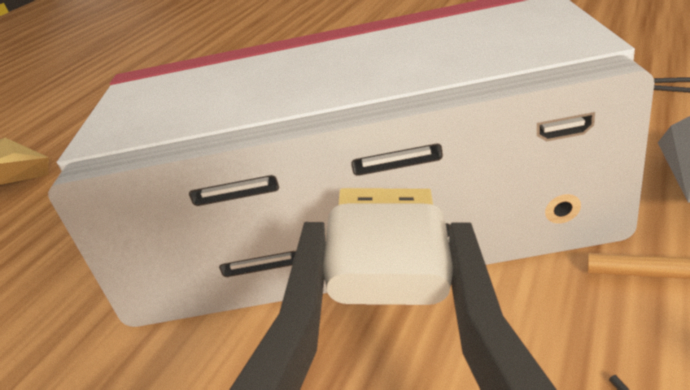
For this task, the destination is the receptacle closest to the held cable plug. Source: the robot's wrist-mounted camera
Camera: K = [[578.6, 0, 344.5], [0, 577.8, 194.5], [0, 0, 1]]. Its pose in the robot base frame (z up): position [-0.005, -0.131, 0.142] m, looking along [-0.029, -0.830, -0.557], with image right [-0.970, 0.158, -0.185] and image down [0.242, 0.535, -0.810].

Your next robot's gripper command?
Tilt the held cable plug's back end 5.4° to the right, pivoting on its tip. Turn it 9.2° anticlockwise, as seen from its back end. Move the held cable plug 5.3 mm to the right and 2.2 mm toward the viewer. Then guide it straight in.
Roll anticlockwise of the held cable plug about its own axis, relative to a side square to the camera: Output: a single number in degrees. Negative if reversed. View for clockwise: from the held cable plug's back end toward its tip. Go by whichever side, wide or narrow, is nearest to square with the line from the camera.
-2.2
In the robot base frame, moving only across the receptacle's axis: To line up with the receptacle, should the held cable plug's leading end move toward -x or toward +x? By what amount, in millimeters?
-x, 5.2 mm
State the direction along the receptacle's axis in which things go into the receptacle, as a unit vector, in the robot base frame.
[-0.11, -0.99, 0.00]
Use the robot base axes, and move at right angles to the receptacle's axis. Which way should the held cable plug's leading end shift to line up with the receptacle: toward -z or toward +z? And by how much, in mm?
+z, 2.5 mm
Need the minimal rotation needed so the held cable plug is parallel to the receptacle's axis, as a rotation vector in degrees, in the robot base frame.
[-1, 0, 5]
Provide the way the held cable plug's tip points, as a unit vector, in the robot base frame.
[-0.20, -0.98, -0.01]
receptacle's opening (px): [397, 159]
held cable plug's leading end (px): [385, 194]
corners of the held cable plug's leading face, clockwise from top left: [339, 187], [431, 187], [430, 200], [340, 200]
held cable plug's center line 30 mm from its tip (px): [387, 267]
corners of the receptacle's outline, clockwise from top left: [352, 160], [439, 144], [441, 158], [355, 175]
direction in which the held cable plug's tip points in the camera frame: [0.04, -0.56, 0.83]
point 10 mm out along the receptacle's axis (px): [401, 178]
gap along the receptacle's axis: 12.4 mm
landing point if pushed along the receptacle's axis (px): [380, 170]
